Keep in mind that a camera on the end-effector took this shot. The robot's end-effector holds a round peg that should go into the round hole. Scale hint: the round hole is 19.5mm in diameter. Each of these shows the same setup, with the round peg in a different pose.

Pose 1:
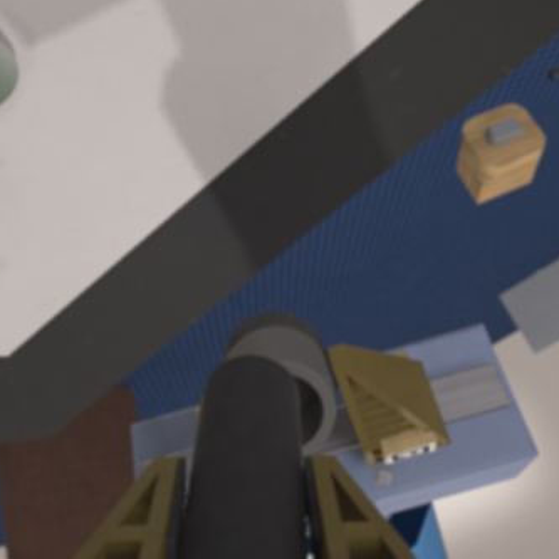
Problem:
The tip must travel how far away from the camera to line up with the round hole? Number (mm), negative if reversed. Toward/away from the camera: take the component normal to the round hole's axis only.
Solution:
10
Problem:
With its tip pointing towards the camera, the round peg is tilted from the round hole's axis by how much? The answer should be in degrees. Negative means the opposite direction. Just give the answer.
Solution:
3

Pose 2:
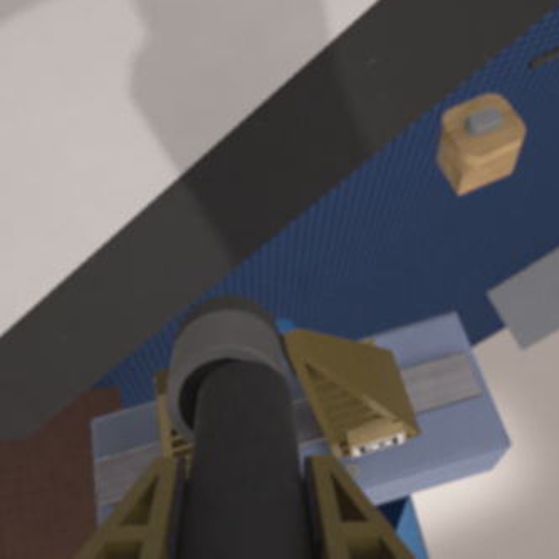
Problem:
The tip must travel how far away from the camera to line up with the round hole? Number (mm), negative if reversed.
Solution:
1
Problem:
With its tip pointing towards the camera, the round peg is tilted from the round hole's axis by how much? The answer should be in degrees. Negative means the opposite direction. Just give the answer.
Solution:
0

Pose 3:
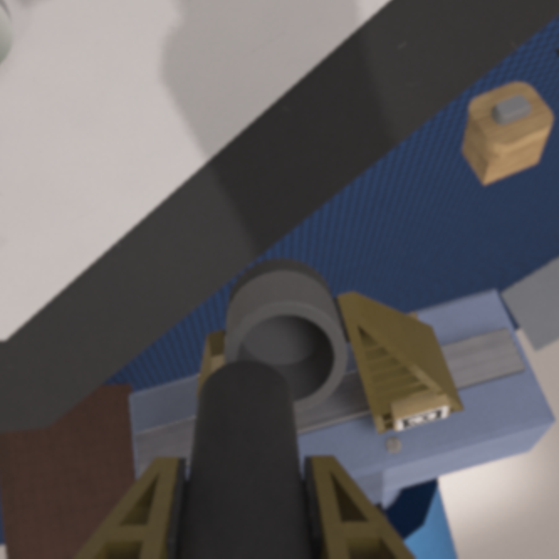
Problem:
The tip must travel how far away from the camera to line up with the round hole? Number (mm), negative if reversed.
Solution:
-8
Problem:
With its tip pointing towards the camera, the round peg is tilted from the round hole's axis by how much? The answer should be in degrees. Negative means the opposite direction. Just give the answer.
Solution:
0
